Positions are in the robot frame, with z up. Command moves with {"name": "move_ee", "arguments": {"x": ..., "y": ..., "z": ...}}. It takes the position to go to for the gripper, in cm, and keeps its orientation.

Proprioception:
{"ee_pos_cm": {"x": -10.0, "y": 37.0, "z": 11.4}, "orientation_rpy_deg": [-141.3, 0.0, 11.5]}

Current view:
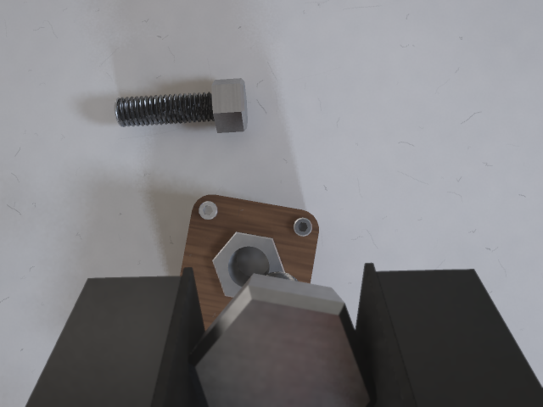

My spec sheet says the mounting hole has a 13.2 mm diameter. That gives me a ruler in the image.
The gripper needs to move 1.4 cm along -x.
{"name": "move_ee", "arguments": {"x": -11.4, "y": 37.0, "z": 11.4}}
